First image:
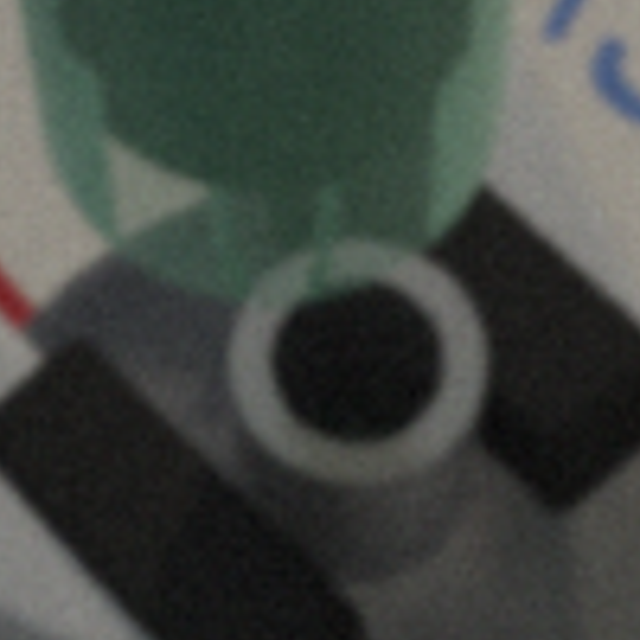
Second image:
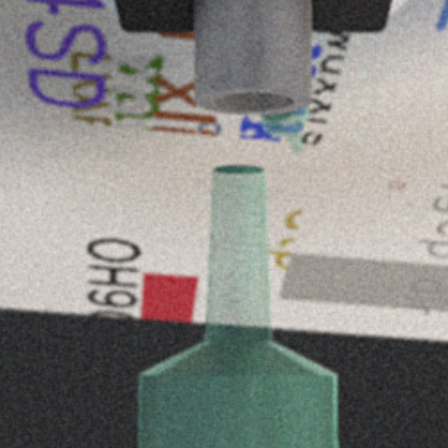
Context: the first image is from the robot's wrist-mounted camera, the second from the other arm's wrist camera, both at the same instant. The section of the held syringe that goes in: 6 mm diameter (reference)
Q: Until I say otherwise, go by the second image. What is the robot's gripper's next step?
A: Move the held syringe 1.3 mm to the right and 3.9 mm away from the viewer. Then push it straight in.
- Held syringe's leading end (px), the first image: [275, 258]
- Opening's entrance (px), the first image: [357, 360]
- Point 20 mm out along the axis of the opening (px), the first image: [366, 192]
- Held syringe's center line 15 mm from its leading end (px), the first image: [271, 119]
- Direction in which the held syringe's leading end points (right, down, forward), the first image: [0.01, 0.26, 0.97]
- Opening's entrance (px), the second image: [253, 102]
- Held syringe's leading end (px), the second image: [239, 169]
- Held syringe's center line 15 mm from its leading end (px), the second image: [238, 334]
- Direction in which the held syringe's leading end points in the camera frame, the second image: [0.00, -1.00, 0.07]
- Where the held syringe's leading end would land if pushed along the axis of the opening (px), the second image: [239, 92]
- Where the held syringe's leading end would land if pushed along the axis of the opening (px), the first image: [275, 315]
